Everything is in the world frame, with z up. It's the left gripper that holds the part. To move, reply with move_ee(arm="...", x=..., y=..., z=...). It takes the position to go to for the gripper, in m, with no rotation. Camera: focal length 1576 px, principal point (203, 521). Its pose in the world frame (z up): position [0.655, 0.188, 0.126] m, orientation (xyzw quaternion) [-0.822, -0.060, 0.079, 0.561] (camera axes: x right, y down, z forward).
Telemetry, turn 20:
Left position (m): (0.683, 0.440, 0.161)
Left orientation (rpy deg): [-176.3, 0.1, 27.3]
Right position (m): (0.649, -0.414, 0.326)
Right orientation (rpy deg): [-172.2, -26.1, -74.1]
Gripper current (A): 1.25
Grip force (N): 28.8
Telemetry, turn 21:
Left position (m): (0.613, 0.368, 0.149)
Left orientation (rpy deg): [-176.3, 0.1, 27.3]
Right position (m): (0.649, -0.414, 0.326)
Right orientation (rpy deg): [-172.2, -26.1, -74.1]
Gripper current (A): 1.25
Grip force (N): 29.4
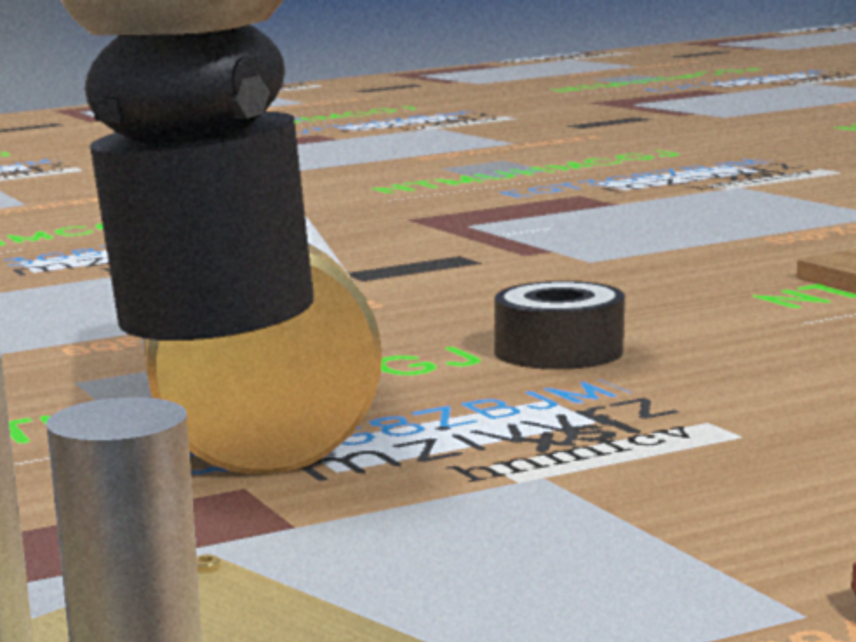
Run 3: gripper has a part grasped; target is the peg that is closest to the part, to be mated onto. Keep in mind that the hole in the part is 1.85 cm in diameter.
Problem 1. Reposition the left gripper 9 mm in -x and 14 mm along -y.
move_ee(arm="left", x=0.604, y=0.354, z=0.149)
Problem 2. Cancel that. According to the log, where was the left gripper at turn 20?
(0.683, 0.440, 0.161)
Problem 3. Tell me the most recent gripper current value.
1.25 A
